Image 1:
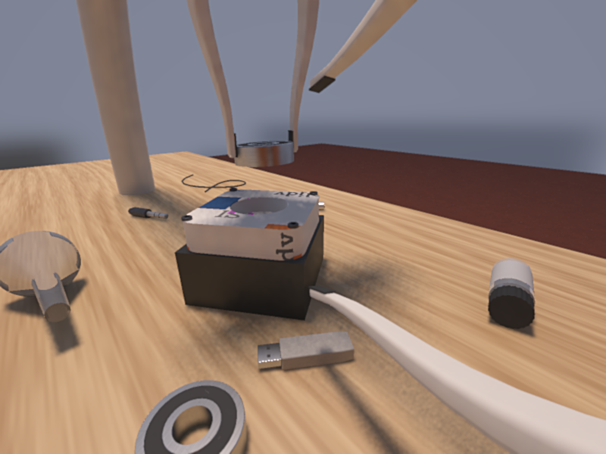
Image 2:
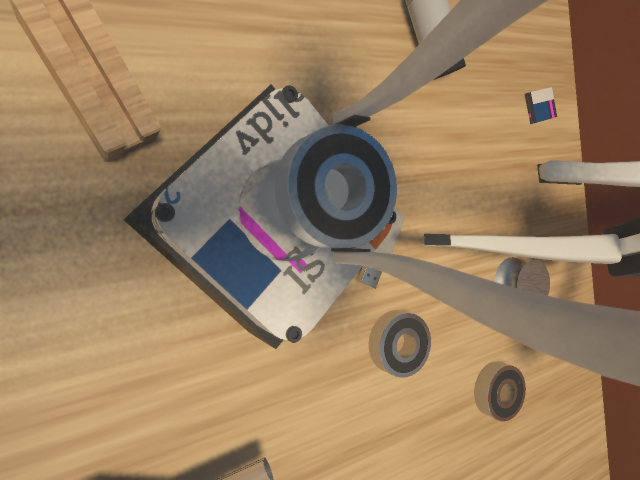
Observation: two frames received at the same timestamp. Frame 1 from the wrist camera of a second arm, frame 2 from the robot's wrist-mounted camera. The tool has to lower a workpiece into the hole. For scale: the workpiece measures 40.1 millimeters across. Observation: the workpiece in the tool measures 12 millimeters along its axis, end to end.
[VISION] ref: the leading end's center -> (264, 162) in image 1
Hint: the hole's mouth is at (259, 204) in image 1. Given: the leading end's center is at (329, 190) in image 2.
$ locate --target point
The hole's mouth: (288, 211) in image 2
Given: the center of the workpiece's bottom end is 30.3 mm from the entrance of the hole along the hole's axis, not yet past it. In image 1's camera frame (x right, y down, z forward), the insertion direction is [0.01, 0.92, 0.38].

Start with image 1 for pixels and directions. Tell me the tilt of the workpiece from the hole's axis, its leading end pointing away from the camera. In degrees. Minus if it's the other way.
-2
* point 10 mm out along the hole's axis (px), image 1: (258, 191)
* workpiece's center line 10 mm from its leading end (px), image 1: (263, 147)
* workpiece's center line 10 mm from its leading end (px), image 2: (342, 187)
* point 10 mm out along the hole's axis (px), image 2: (298, 209)
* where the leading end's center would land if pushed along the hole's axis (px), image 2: (294, 198)
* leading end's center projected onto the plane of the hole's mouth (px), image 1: (267, 204)
